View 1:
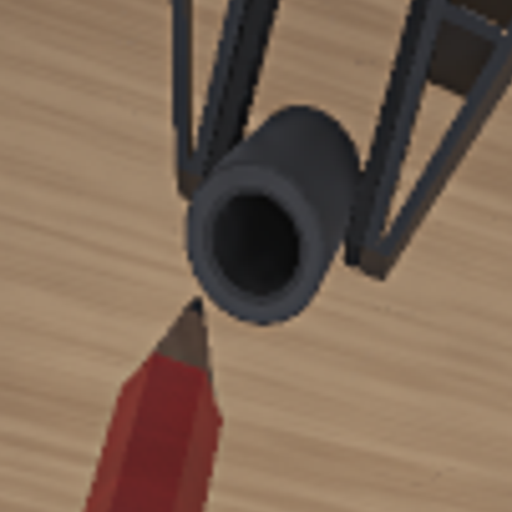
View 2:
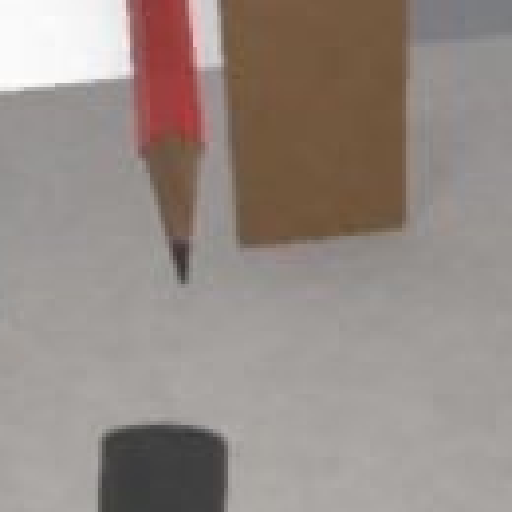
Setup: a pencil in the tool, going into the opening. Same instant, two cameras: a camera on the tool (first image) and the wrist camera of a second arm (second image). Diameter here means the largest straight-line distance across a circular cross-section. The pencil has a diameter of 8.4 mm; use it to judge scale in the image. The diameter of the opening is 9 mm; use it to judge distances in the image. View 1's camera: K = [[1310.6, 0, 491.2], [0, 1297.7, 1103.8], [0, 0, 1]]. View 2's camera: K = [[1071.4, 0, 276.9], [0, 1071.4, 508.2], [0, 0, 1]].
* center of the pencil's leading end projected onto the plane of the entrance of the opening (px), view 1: x=236, y=251
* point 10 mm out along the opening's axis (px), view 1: x=237, y=269
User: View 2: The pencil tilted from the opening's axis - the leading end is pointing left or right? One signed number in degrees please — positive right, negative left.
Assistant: 5
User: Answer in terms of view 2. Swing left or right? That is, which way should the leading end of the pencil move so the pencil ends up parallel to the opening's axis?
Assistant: left
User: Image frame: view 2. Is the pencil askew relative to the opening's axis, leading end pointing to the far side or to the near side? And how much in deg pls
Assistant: near side, 9 degrees
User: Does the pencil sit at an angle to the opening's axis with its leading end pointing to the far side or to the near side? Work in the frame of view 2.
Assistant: near side
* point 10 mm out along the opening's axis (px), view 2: x=166, y=357
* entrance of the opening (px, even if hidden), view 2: x=164, y=440
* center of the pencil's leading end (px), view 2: x=183, y=282
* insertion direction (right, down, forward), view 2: [0.00, 0.98, -0.21]
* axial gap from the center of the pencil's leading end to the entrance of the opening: 20 mm
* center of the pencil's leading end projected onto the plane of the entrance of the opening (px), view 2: x=180, y=443
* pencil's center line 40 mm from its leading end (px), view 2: x=159, y=23
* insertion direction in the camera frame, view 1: [0.03, -0.70, 0.72]
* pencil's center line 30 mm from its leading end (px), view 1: x=154, y=475
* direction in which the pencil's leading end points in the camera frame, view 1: [-0.02, -0.81, 0.58]
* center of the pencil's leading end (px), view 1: x=198, y=300
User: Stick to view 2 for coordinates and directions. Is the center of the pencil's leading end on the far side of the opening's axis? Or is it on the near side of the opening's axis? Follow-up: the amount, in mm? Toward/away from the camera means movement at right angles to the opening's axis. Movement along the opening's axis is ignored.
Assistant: far side, 1 mm
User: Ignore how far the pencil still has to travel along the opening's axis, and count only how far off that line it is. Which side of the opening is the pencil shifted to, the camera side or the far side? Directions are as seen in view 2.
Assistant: The far side, 1 mm.
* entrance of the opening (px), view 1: x=254, y=246
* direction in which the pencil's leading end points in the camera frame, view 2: [0.11, 0.93, -0.35]
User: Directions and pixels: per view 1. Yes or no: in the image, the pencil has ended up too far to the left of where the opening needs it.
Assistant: Yes
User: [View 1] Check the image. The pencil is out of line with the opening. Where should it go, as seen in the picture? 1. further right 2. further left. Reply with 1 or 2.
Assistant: 1
